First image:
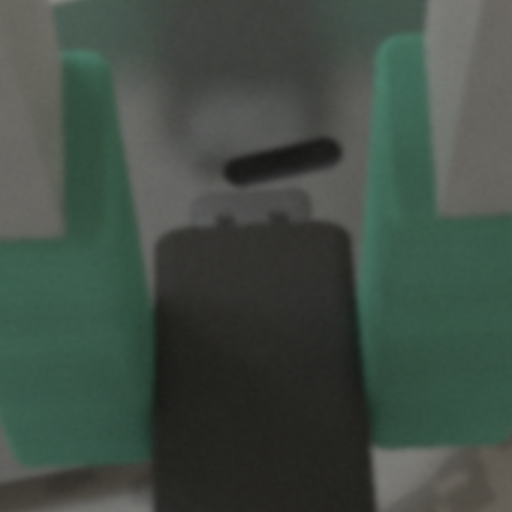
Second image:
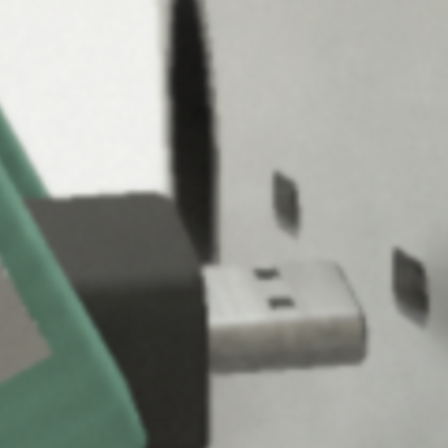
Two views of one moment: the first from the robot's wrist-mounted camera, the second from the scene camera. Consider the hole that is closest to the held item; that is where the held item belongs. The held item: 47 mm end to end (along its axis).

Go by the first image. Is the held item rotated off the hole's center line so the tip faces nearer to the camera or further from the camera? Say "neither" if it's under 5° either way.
neither

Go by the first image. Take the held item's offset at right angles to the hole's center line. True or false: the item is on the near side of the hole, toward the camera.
False

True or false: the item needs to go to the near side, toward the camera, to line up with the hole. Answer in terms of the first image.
True

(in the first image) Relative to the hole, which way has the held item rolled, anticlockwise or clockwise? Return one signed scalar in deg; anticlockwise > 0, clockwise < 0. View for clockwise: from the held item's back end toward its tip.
-13

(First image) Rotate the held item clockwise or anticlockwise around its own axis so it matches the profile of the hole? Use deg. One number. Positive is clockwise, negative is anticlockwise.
-13
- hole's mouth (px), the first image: (282, 162)
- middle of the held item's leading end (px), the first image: (251, 202)
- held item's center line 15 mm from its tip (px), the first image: (257, 350)
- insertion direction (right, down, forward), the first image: [-0.02, -0.70, 0.71]
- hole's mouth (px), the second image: (409, 288)
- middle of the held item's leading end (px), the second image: (351, 311)
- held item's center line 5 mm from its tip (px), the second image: (235, 319)
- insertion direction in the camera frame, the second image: [0.99, -0.08, 0.11]
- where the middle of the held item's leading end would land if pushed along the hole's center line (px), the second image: (399, 308)
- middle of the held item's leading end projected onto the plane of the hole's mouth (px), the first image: (250, 184)

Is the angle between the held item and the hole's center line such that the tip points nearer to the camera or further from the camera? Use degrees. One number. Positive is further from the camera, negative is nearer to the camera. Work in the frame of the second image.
0
